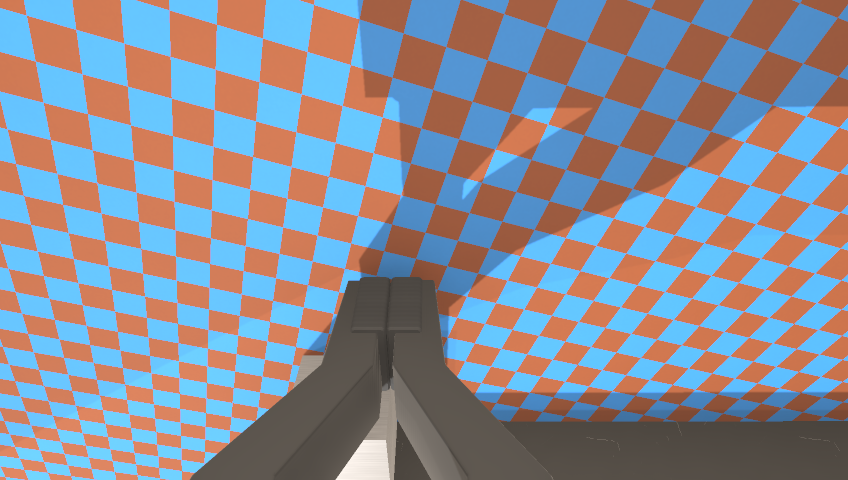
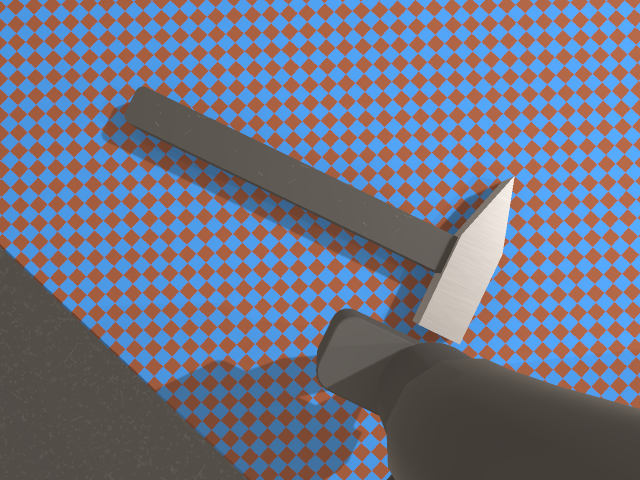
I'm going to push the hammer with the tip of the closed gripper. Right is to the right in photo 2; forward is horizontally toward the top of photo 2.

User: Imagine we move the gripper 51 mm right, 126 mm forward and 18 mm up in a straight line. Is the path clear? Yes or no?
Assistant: No
